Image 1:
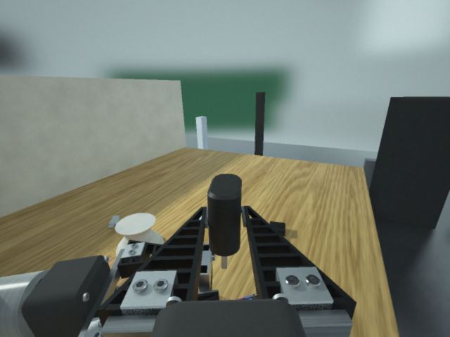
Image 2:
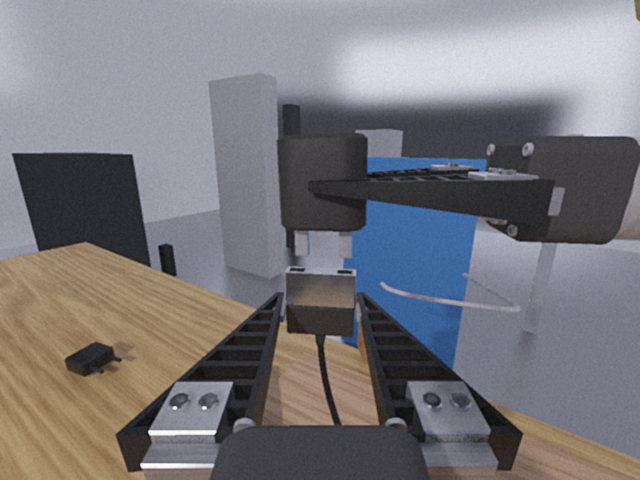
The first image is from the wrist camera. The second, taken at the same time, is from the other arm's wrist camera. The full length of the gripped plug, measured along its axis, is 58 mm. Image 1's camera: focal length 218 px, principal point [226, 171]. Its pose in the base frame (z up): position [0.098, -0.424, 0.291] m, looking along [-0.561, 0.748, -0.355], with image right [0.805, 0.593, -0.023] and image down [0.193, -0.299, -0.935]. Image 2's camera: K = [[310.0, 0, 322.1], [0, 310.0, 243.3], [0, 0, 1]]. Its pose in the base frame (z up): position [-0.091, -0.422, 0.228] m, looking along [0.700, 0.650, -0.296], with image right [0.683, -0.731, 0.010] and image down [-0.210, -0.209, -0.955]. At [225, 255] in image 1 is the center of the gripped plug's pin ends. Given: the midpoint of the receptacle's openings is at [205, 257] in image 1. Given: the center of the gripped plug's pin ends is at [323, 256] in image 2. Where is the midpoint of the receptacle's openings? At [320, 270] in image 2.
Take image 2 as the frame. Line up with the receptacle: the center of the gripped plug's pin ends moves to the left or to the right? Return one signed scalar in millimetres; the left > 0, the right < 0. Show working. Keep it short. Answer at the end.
Tip at [323, 256], receptacle at [320, 270]
Gap along the axis ≈ 1.7 mm
Pushed straight in, it lands at [323, 259]
Its miss has a component of 2.7 px to the right
Scale that way ≈ 2.07 px/mm
Offset = 2.7 / 2.07 = 1.3 mm
So: 1.3

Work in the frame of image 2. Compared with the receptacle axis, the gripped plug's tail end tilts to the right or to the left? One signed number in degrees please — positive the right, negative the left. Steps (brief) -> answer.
Tip at [323, 256]
50 mm back along its center line: [321, 153]
If it were straight, that would be at [325, 153]
The difference has a component of 3.2 px to the left
At about 2.17 px/mm, that's 3.2 / 2.17 = 1.5 mm
Its tail end leans asin(1.5 / 50) = 2° that way, so its tip points to the right
So: -2

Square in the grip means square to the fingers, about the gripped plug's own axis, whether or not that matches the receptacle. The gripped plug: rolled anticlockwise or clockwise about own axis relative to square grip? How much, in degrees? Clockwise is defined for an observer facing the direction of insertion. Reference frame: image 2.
clockwise, 5°

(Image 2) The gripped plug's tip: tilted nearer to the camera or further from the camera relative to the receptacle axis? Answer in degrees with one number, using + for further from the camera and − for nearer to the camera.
-1

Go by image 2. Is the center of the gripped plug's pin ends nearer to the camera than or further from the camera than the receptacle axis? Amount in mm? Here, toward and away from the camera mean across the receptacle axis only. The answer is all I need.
further, 15.5 mm

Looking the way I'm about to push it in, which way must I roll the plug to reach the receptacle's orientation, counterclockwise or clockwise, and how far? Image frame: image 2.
Counterclockwise, 5°.

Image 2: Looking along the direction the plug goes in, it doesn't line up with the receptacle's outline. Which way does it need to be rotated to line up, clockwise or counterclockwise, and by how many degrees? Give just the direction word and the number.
counterclockwise 5

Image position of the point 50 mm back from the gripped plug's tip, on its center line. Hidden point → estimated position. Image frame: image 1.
[225, 194]

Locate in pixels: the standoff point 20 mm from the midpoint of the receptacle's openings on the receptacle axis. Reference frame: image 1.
[203, 235]

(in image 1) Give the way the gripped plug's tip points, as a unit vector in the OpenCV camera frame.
[0.00, 0.95, 0.33]

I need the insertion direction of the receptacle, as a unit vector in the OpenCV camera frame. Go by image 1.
[0.02, 0.93, 0.36]

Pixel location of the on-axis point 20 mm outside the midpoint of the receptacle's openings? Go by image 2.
[321, 228]

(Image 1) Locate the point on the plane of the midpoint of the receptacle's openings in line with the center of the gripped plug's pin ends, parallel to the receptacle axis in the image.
[225, 257]

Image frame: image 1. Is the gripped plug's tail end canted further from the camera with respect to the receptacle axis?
yes

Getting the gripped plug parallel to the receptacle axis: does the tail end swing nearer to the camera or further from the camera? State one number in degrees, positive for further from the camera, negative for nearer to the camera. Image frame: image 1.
-2
